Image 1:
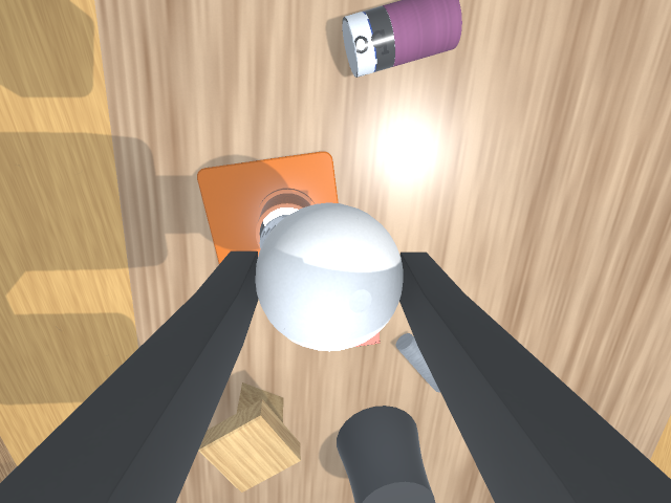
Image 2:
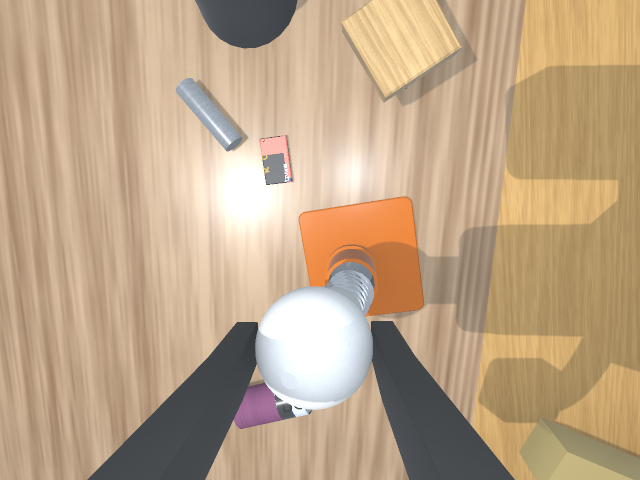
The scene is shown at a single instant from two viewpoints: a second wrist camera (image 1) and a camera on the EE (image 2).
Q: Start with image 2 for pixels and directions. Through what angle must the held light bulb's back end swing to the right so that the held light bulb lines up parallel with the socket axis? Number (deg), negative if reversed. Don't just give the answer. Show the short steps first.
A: Leading end at [351, 290]
50 mm back along its center line: [319, 338]
If it were straight, that would be at [350, 331]
The difference has a component of 31.7 px to the left
At about 2.43 px/mm, that's 31.7 / 2.43 = 13.0 mm
Its back end leans asin(13.0 / 50) = 15° that way, so its leading end points to the right
Final answer: +15
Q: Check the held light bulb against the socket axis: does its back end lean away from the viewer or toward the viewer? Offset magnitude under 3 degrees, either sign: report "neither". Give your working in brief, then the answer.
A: Leading end at [351, 290]
50 mm back along its center line: [319, 338]
If it were straight, that would be at [350, 331]
The difference has a component of 10.8 px away from the viewer
At about 2.26 px/mm, that's 10.8 / 2.26 = 4.8 mm
Its back end leans asin(4.8 / 50) = 6° that way, so its leading end points toward the viewer
Final answer: away
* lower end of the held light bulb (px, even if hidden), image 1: [286, 241]
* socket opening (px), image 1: [287, 234]
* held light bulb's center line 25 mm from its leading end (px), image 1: [302, 254]
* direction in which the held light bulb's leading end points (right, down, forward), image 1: [-0.37, -0.23, 0.90]
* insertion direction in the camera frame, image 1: [-0.11, -0.33, 0.94]
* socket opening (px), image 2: [351, 284]
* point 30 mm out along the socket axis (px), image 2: [350, 303]
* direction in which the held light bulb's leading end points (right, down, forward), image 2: [0.35, -0.26, 0.90]
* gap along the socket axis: 11.1 mm
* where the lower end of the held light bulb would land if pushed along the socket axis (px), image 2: [351, 284]
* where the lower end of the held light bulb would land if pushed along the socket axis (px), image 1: [287, 234]
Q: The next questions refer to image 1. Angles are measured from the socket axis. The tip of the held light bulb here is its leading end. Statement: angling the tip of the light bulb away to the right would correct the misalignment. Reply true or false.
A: true
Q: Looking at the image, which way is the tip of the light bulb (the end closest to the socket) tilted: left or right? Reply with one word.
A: left
